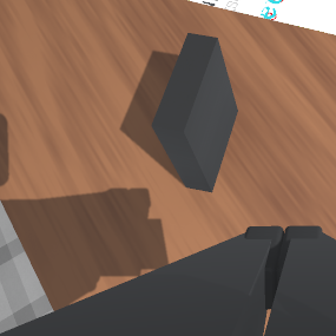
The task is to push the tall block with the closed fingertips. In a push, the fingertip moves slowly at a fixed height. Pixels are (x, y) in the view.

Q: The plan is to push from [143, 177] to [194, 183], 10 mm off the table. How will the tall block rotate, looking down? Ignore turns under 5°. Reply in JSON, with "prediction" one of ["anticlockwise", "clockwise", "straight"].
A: {"prediction": "anticlockwise"}
